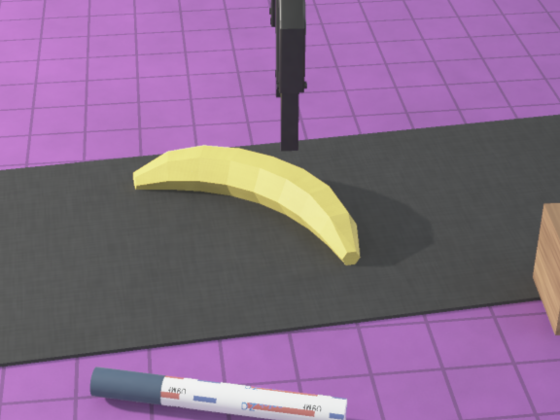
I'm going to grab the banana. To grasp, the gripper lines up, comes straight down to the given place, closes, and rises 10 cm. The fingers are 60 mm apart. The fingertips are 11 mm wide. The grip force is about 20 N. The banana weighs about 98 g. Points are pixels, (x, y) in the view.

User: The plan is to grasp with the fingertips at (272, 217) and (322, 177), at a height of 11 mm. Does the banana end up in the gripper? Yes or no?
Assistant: Yes
